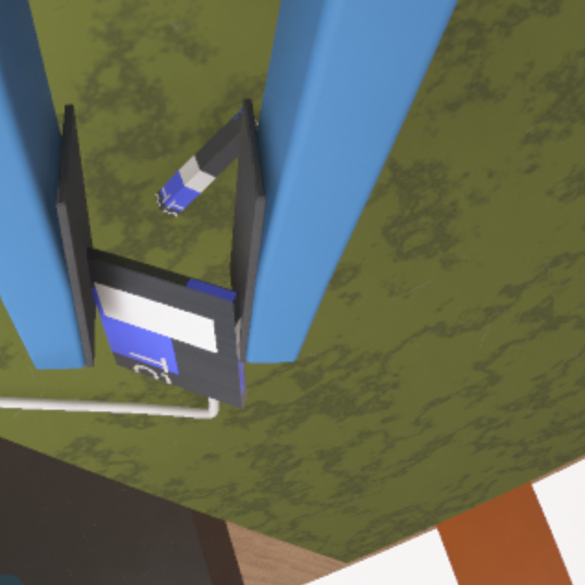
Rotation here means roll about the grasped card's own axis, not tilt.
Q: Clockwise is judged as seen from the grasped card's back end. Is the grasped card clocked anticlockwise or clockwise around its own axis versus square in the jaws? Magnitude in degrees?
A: Clockwise, 27 degrees
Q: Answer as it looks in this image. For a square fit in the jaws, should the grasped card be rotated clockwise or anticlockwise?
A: Anticlockwise
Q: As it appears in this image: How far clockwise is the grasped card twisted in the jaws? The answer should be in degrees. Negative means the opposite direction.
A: 27
